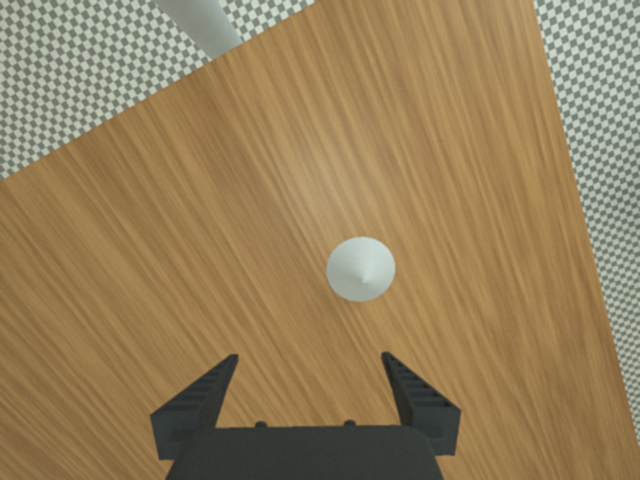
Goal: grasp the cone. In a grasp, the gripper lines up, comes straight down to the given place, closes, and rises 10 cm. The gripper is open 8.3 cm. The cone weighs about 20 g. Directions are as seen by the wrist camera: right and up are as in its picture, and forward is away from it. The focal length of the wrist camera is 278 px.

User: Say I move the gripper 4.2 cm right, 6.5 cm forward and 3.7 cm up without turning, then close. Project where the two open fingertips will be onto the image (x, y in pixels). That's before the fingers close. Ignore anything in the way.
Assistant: [313, 277] and [414, 276]

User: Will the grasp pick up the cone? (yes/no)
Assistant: no
